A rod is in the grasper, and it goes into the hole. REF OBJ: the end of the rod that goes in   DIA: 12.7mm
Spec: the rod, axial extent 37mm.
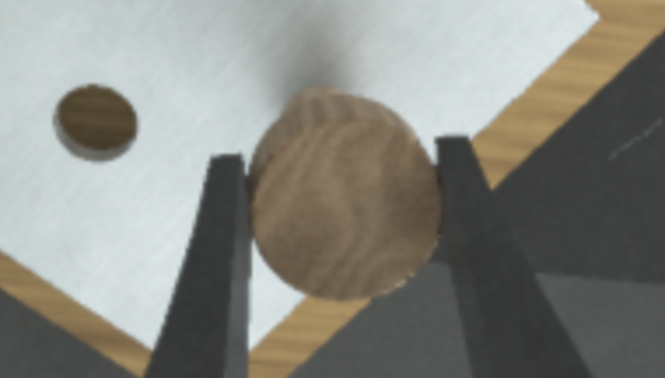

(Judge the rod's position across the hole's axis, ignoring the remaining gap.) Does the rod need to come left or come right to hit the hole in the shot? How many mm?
Left, 33 mm
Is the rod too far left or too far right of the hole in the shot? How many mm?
Right, 33 mm
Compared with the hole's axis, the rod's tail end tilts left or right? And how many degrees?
right, 1°
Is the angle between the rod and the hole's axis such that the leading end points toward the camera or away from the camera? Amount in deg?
away, 12°
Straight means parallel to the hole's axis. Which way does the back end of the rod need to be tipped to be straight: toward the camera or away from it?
The back end needs to be tipped away from the camera.
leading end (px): [321, 128]
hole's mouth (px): [95, 124]
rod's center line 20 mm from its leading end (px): [334, 168]
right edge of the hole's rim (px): [138, 129]
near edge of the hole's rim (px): [98, 84]
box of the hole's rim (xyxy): [52, 84, 138, 162]
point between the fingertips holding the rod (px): [341, 179]
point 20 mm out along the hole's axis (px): [73, 191]
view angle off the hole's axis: 28°
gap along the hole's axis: 2 mm
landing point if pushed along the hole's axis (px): [321, 120]
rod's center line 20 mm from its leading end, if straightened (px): [325, 197]
